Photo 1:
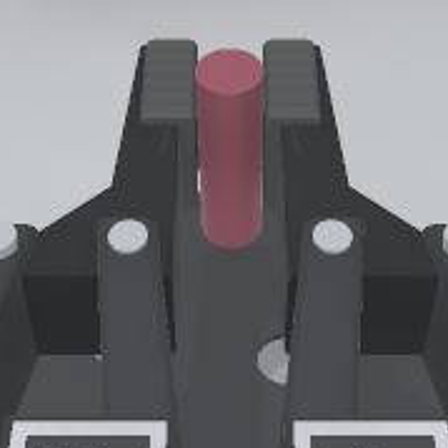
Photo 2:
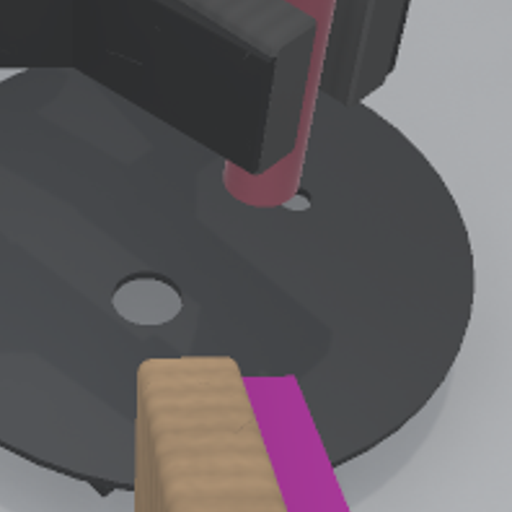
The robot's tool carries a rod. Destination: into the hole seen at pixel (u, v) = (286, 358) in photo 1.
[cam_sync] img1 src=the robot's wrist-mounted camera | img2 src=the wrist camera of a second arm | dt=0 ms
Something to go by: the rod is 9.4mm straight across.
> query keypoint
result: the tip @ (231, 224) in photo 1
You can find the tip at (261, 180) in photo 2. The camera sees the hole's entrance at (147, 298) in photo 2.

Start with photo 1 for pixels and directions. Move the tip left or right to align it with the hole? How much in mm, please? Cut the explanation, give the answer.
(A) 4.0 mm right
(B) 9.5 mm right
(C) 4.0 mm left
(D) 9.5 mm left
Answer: B
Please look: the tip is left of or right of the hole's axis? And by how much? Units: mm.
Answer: 9.5 mm left
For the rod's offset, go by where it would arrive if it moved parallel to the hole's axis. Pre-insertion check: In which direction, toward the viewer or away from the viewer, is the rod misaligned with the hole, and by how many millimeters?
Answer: Away from the viewer, 8.8 mm
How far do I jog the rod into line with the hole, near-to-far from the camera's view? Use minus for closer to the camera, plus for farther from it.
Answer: -8.8 mm
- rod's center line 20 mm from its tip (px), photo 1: (230, 133)
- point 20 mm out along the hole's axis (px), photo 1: (291, 284)
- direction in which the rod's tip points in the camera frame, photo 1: [0.01, 0.73, 0.68]
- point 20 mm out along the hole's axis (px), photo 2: (156, 194)
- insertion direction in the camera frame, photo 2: [0.00, 0.63, 0.77]
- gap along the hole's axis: 23.0 mm
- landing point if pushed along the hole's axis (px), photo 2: (241, 300)
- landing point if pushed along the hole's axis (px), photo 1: (231, 311)
